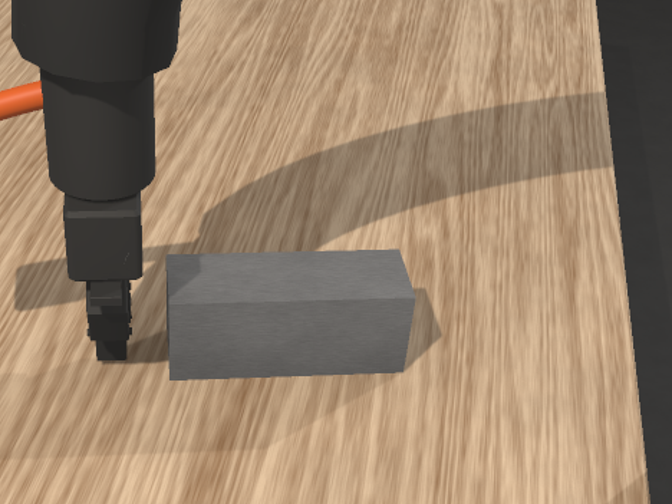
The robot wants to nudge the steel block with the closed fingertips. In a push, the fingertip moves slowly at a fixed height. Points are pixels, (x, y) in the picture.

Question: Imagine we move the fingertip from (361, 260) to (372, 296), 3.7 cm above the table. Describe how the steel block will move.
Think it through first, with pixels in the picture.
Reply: In the picture, it goes mostly down.
The center of mass is at (285, 314). Projected to the push's height, it's at (286, 303).
The push's line passes right of the center of mass.
Pushing down, right of the center of mass, turns it clockwise.
Answer: It slides, and turns clockwise by about 20° (seen from above).
